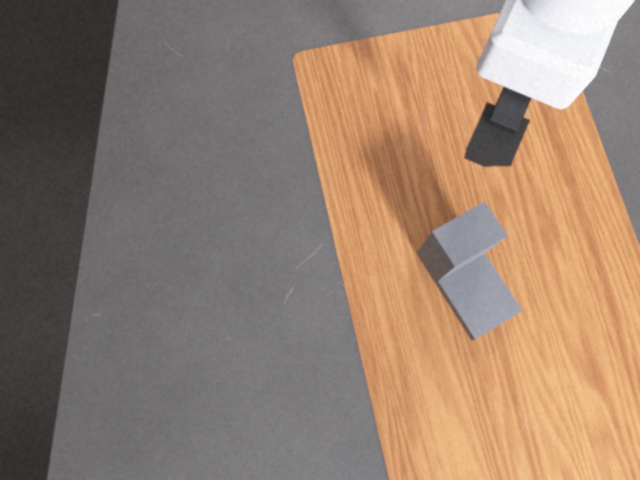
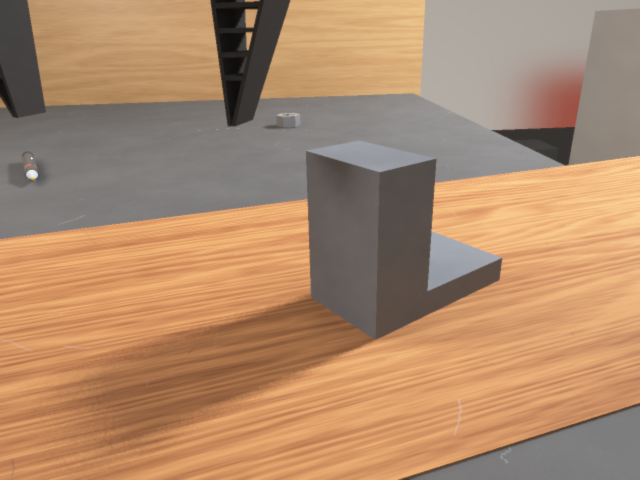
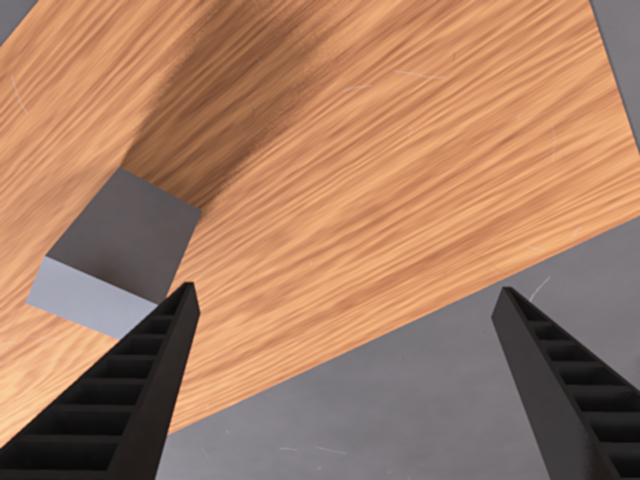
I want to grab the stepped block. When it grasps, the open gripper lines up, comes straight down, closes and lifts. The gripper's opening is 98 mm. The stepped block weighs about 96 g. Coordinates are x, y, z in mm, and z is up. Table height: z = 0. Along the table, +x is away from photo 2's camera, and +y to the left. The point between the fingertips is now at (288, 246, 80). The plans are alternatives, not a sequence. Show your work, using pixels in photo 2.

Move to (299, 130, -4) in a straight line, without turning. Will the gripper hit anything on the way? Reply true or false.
Path of the gripper's tip: (127, 118) to (407, 286)
Height above the table: 80 mm to -4 mm
After 27 mm, a finger hits the stepped block at (313, 152).
Answer: true

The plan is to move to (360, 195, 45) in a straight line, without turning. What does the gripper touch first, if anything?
Path of the gripper's tip: (127, 118) to (276, 159)
Height above the table: 80 mm to 45 mm
Nothing is in the way.
Answer: Nothing
